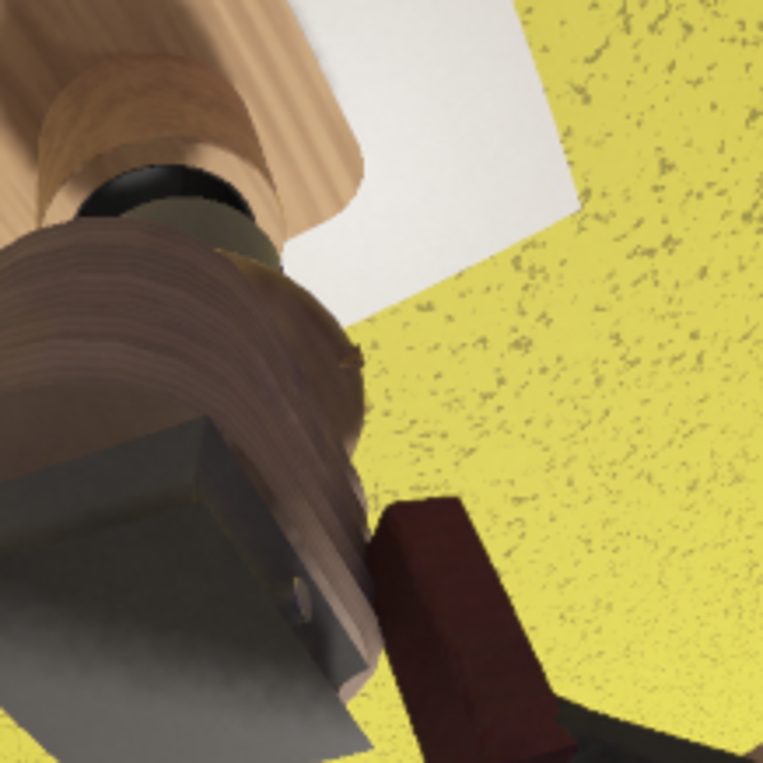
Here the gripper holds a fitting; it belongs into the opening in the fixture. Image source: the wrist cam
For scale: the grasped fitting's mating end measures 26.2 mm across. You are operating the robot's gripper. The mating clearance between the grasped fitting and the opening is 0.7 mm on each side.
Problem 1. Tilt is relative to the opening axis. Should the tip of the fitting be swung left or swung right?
It should be swung left.
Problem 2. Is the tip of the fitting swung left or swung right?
It's swung right.
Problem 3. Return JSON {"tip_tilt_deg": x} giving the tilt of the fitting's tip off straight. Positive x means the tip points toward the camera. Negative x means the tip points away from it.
{"tip_tilt_deg": -6.4}
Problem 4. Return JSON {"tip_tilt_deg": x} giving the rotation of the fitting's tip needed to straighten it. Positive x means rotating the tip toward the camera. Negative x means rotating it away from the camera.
{"tip_tilt_deg": 6.4}
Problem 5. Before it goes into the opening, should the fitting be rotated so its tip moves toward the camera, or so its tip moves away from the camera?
It should be rotated so its tip moves toward the camera.
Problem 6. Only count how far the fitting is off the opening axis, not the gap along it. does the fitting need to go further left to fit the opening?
yes
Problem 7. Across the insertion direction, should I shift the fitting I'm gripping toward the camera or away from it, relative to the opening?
I should shift it away from the camera.
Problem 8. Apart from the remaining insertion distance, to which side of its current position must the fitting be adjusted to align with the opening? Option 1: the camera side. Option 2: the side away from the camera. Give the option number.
2
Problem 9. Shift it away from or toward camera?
Away
